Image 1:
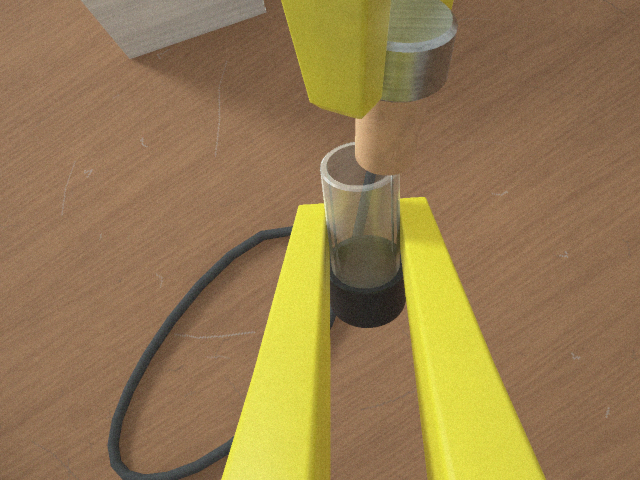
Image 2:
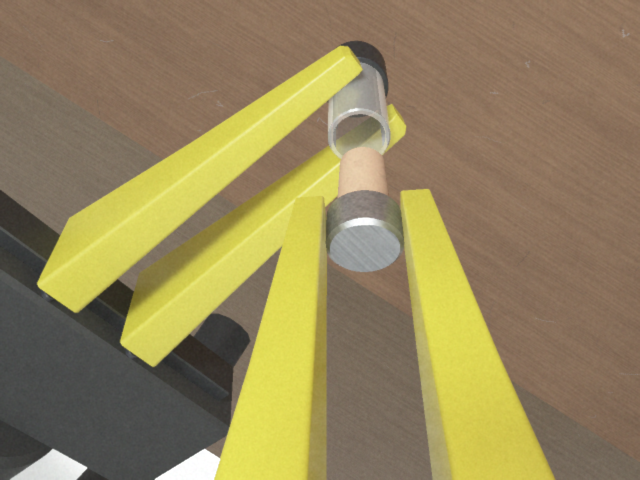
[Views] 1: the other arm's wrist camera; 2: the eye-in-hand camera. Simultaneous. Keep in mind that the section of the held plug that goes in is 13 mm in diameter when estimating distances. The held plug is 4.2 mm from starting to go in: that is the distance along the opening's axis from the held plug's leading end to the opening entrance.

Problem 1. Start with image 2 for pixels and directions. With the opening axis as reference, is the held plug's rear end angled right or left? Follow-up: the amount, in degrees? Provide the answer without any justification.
Left, 1°
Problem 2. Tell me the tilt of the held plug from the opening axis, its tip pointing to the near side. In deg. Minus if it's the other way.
8
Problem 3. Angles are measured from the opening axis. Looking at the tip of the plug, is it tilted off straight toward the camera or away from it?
Toward
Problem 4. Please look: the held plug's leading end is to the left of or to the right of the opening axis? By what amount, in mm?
Right, 0.4 mm
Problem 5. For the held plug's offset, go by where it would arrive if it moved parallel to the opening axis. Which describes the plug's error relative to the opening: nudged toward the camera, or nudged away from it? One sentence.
It's nudged away from the camera.
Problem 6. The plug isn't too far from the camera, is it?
Yes, it is.
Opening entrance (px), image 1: (359, 164)
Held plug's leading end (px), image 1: (384, 154)
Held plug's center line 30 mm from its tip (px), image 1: (402, 15)
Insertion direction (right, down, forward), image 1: [0.09, 0.70, 0.70]
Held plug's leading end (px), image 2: (362, 164)
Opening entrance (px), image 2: (359, 137)
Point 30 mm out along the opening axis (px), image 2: (363, 203)
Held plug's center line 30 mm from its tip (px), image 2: (364, 248)
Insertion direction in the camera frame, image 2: [0.02, -0.62, 0.78]
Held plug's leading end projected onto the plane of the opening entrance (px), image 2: (361, 156)
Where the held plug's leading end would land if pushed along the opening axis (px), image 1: (384, 171)
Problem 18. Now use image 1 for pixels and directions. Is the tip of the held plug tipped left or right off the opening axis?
Left
